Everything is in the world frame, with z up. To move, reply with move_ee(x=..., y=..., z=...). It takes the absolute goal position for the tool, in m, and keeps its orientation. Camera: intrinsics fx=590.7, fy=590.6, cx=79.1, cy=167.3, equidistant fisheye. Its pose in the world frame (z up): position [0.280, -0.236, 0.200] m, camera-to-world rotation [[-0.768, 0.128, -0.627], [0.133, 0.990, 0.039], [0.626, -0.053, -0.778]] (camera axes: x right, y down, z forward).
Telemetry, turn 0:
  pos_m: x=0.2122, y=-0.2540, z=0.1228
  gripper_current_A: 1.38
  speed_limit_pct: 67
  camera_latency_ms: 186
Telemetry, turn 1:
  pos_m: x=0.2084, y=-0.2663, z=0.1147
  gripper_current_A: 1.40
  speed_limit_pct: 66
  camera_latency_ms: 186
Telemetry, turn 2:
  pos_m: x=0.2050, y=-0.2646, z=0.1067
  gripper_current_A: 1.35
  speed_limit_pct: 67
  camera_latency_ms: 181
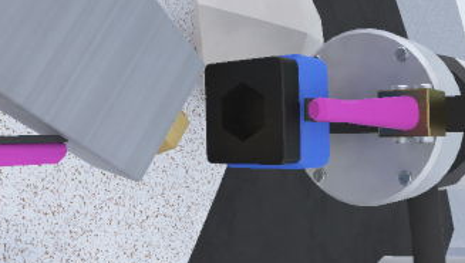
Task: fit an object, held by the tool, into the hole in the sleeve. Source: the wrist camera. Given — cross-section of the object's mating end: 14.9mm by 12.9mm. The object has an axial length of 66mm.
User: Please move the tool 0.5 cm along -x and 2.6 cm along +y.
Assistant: move_ee(x=0.2000, y=-0.2386, z=0.1067)
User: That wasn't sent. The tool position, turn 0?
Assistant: x=0.2122, y=-0.2540, z=0.1228
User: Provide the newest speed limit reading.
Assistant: 67%
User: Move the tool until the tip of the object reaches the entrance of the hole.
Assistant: move_ee(x=0.1864, y=-0.2671, z=0.1170)
